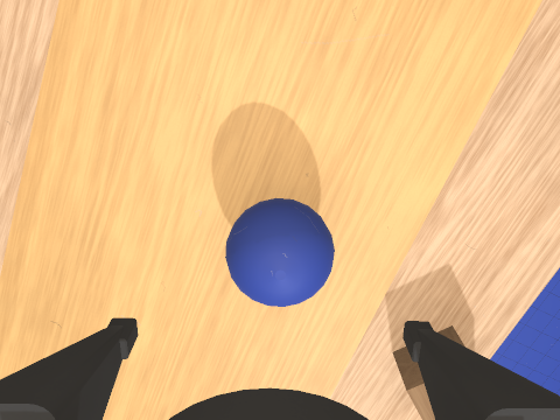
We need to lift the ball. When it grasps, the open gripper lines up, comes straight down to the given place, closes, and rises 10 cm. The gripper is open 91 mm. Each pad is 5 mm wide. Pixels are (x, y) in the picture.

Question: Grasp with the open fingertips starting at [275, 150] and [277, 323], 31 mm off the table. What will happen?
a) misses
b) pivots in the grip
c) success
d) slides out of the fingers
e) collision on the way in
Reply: c
